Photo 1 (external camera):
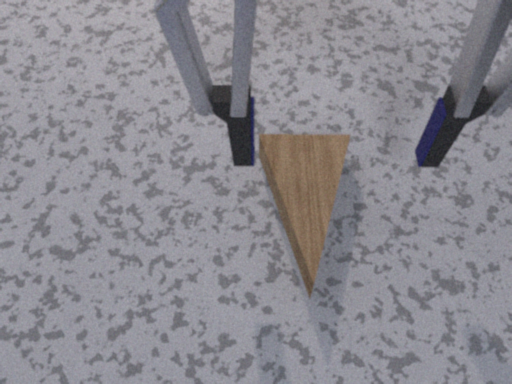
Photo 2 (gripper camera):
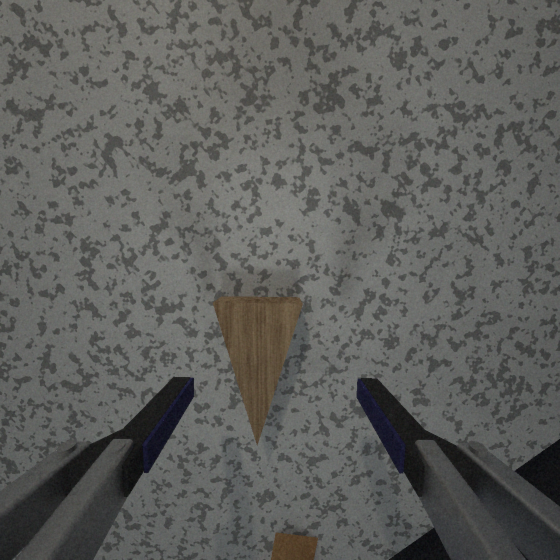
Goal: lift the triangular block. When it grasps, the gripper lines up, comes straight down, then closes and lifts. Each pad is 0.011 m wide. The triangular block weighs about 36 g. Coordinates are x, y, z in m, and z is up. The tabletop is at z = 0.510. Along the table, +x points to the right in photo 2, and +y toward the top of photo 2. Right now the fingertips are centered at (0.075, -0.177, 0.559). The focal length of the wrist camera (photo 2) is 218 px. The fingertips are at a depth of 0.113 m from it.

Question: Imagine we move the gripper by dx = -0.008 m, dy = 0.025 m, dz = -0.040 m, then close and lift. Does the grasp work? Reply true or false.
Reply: true

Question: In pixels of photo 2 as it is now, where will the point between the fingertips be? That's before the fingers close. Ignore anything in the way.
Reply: (264, 317)
